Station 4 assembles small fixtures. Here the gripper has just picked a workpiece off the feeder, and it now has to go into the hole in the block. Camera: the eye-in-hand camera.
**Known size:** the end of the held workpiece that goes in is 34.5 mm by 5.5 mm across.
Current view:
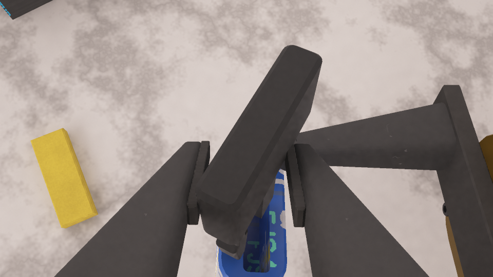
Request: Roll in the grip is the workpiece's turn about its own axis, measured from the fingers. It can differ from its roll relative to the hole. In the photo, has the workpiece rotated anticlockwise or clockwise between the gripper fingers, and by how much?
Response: It has rotated 27° clockwise between the fingers.
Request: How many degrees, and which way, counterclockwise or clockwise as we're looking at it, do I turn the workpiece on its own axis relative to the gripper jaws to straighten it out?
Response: 27 degrees counterclockwise
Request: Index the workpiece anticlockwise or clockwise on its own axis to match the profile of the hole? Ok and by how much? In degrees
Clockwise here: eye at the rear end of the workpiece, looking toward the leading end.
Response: anticlockwise, 27°
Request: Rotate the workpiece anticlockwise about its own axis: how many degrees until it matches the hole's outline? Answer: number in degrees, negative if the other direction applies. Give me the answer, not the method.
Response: 27
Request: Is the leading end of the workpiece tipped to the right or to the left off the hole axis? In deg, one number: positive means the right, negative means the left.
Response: 4
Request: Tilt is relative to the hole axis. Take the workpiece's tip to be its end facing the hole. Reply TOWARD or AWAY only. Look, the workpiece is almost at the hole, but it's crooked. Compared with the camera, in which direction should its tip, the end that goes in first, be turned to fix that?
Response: TOWARD
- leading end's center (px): (257, 203)
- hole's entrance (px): (256, 205)
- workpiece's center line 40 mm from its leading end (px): (264, 120)
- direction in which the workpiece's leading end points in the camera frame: [0.00, 0.52, 0.86]
